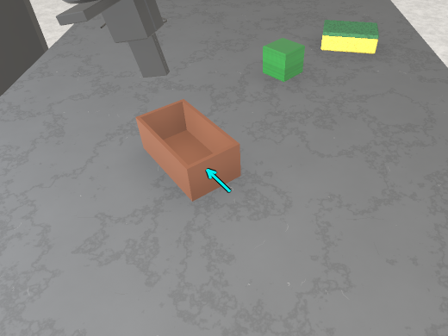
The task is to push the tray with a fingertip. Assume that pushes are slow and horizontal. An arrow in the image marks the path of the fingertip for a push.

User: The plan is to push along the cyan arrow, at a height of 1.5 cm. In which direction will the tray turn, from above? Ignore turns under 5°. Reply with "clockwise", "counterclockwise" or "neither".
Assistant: neither
